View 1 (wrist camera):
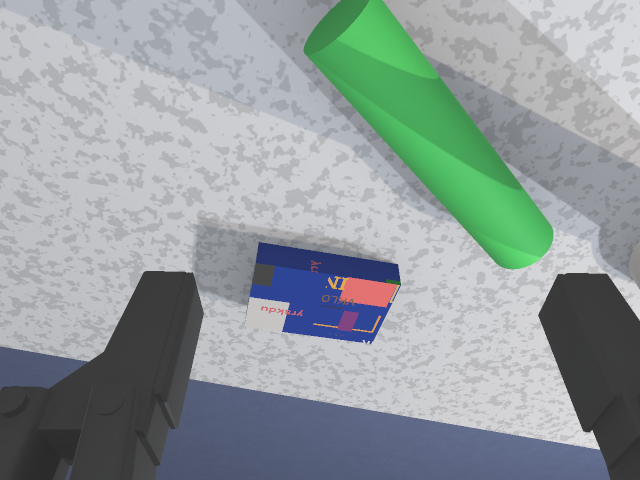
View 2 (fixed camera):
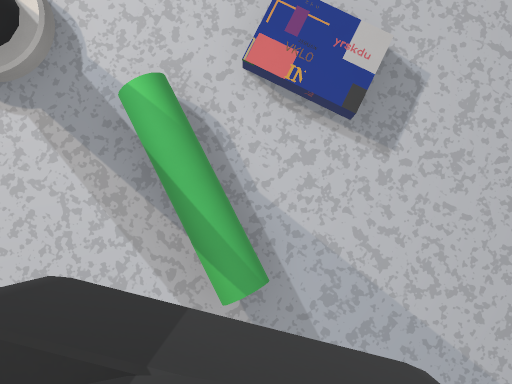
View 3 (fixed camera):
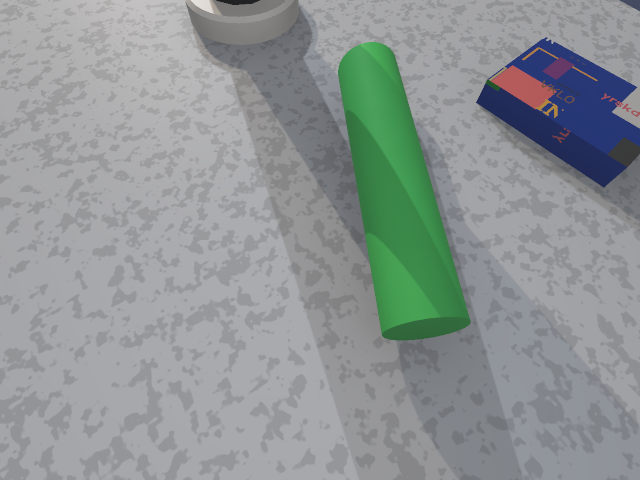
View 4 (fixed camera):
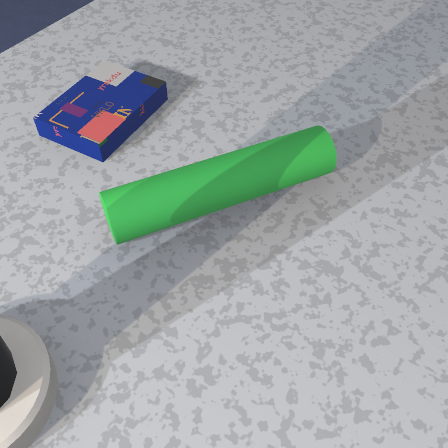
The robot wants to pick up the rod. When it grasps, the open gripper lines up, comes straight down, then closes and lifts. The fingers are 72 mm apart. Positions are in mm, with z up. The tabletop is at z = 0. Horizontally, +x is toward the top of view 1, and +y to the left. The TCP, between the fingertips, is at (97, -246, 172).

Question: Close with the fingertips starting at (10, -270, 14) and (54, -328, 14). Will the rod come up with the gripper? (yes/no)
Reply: yes
